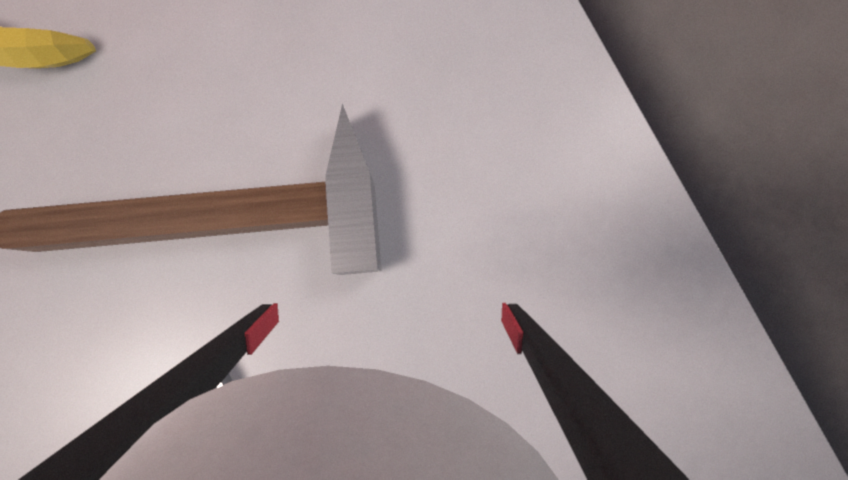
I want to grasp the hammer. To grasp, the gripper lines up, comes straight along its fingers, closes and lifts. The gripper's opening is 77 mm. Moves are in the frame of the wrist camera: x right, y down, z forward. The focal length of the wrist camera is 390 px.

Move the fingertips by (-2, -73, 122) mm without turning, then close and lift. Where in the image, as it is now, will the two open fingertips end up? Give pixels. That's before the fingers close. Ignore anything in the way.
(344, 166) and (461, 166)

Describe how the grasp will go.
A finger hits the hammer on the way in.
